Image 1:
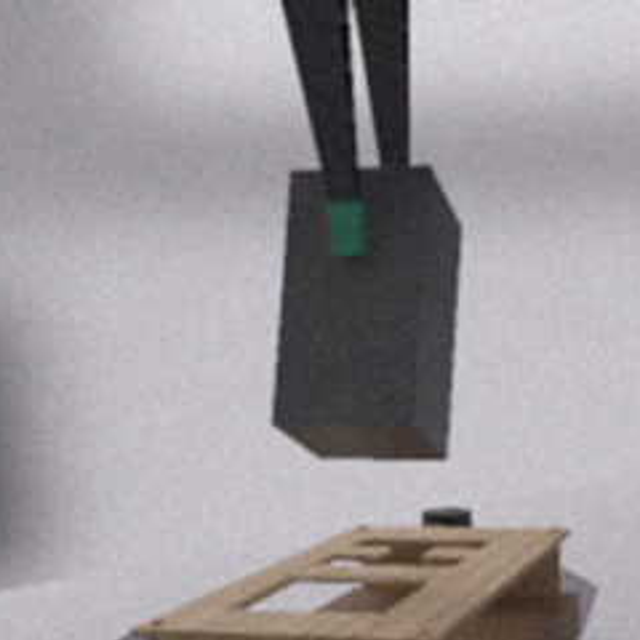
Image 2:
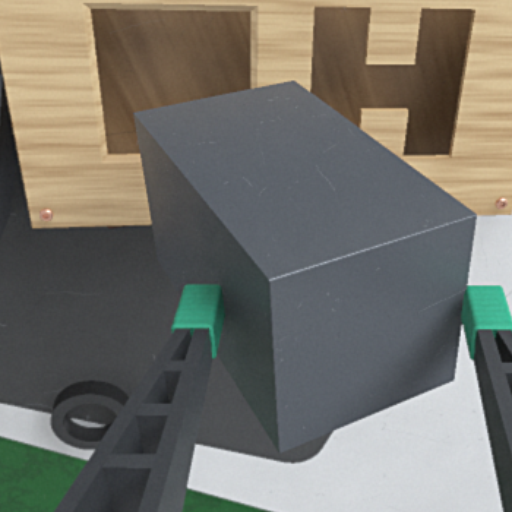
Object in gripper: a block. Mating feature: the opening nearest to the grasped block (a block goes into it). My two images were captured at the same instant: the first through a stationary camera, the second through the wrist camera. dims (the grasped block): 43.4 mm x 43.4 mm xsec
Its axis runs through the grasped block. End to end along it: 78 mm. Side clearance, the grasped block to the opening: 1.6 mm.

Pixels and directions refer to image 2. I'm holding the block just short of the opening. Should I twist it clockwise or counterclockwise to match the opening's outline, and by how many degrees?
Clockwise, 4 degrees.

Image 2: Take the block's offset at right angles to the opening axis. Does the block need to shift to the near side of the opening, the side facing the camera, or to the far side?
near

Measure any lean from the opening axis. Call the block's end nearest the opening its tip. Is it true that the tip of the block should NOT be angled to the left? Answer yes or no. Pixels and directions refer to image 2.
yes

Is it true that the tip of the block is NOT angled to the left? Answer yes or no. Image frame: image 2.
no

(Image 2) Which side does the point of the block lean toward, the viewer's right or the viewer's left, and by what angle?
The viewer's left, 20°

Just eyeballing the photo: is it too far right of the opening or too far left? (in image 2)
It's too far right.
